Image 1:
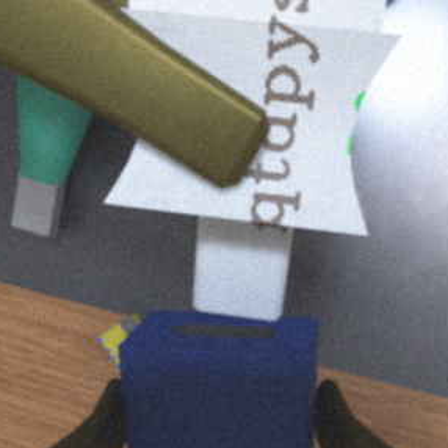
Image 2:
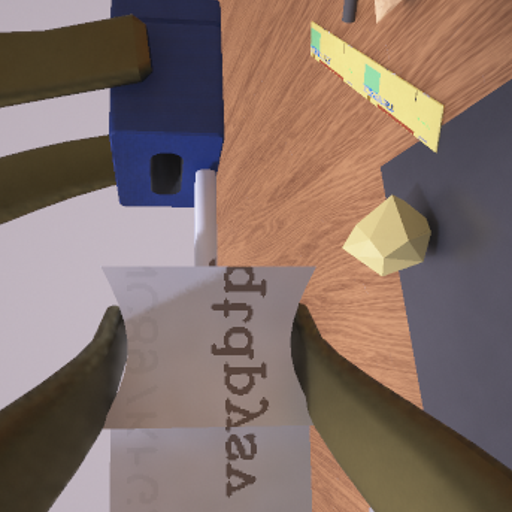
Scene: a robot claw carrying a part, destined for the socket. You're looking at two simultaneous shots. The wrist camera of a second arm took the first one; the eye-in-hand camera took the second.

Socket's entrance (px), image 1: (223, 331)
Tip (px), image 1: (236, 312)
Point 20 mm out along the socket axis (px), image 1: (221, 217)
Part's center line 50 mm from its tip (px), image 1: (266, 9)
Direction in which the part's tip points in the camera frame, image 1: [-0.09, 0.90, 0.43]
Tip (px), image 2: (204, 183)
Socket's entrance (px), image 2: (166, 175)
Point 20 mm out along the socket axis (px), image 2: (167, 271)
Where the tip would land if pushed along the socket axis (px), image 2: (204, 178)
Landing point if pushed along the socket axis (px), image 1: (236, 317)

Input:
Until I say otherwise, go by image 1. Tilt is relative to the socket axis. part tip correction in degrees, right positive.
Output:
6

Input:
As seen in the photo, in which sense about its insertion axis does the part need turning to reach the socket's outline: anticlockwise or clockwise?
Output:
clockwise

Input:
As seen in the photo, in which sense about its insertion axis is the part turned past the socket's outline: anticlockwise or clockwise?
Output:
anticlockwise

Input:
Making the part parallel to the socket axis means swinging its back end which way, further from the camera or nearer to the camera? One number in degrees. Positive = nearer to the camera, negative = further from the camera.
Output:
-1

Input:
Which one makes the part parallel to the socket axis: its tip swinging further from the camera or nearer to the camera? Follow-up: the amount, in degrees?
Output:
Nearer, 1°

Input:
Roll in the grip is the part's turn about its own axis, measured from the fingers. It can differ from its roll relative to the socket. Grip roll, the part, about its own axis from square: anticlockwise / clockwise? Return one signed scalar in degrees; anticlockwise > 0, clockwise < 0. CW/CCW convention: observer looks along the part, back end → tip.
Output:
-2

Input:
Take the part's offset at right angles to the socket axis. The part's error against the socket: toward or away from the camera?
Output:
Away

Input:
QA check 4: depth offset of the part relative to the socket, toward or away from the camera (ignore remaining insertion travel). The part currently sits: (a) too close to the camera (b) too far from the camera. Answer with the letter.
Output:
b
